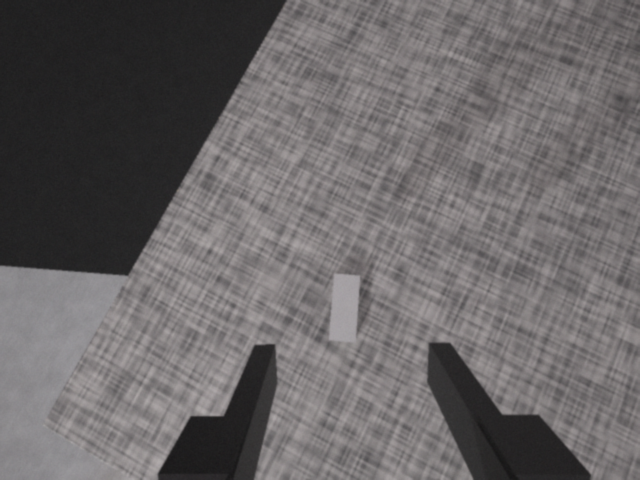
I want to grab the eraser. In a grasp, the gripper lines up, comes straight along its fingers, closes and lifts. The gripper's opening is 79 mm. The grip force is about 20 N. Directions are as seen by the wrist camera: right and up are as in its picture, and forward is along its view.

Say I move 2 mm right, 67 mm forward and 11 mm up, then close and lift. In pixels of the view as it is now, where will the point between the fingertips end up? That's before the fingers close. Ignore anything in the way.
[346, 312]

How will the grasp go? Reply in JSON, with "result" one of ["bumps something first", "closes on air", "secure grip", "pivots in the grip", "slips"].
{"result": "closes on air"}

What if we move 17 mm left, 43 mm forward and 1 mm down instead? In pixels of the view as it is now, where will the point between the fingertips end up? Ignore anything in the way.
[318, 339]

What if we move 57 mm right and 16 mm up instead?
[459, 331]

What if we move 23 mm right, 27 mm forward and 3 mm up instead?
[384, 339]

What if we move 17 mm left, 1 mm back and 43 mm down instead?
[320, 443]
